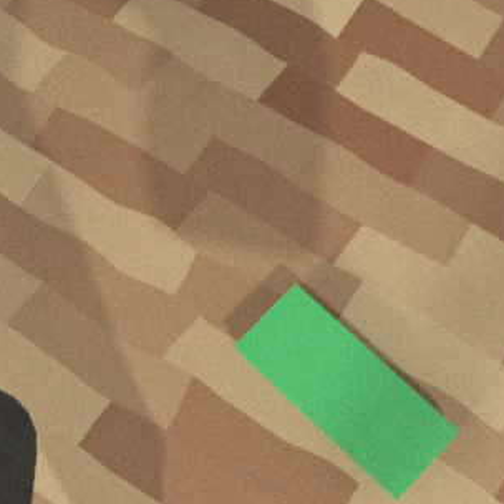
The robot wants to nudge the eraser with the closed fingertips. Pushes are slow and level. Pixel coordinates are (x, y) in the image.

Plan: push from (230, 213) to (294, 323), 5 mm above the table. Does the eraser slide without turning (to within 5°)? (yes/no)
yes
